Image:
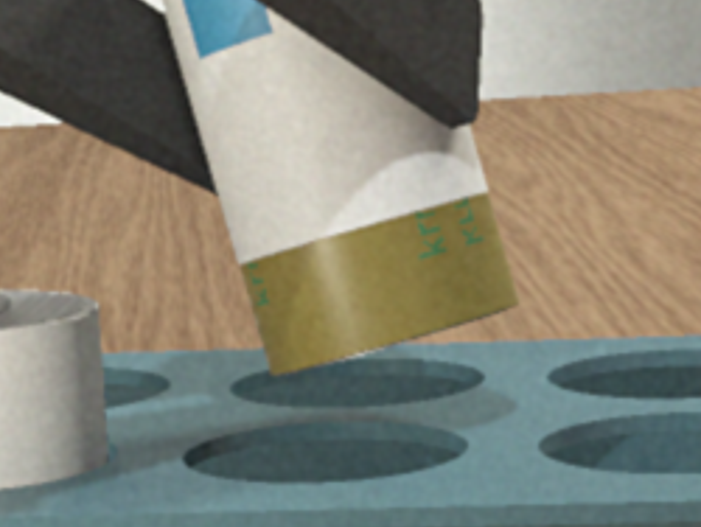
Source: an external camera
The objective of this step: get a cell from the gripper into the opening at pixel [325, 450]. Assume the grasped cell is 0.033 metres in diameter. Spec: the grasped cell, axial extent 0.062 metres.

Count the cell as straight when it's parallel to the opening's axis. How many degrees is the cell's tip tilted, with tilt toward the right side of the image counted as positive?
13°
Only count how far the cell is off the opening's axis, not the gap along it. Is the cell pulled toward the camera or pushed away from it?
pushed
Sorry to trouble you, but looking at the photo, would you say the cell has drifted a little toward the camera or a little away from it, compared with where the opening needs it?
away
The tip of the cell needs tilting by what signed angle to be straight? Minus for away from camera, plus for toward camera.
-9°
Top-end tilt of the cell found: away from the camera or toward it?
The top end is tilted 9° away from the camera.
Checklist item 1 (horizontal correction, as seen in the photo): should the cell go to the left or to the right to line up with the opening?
Left
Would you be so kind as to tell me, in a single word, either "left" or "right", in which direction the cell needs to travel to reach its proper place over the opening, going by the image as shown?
left
